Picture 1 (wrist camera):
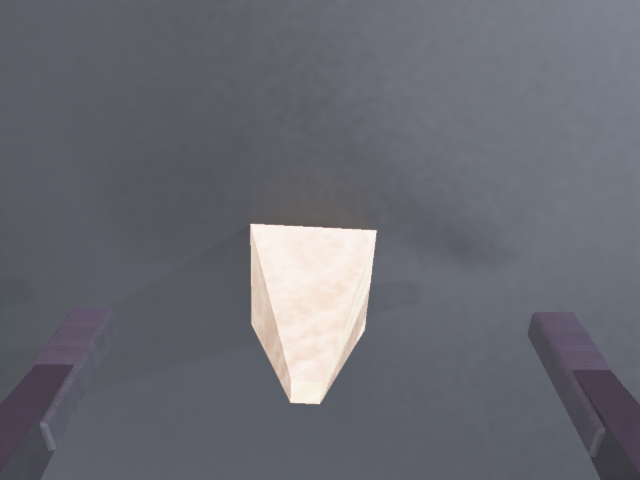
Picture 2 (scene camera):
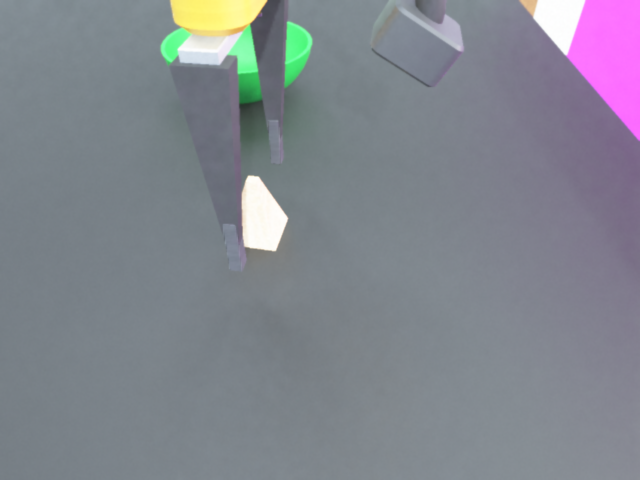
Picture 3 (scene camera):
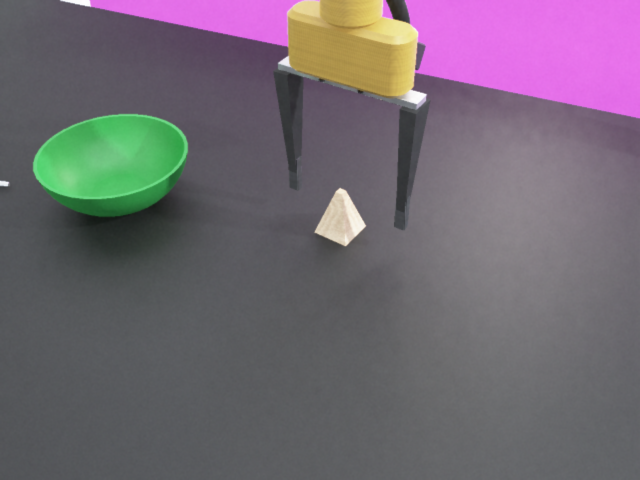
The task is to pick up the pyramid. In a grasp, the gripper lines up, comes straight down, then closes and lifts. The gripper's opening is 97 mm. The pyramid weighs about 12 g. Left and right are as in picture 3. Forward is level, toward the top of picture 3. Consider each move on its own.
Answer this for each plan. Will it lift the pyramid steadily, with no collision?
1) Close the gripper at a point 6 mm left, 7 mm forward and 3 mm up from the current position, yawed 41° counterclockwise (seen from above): No
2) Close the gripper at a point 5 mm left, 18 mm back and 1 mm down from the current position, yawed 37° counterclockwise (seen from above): No
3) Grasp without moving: Yes
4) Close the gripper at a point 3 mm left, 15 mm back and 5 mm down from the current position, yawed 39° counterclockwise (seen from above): No
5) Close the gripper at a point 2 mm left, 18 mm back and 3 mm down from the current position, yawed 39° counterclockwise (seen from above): No
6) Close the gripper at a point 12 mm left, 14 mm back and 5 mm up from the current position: No
